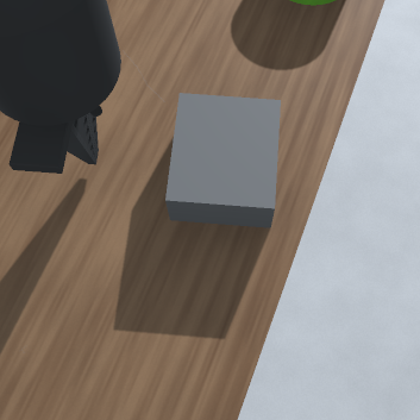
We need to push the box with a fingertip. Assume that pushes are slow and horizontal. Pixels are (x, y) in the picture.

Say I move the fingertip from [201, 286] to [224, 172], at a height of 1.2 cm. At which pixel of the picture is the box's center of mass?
[225, 160]

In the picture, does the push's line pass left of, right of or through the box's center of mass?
Through it

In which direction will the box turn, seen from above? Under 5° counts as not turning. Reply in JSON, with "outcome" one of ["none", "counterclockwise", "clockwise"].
{"outcome": "none"}
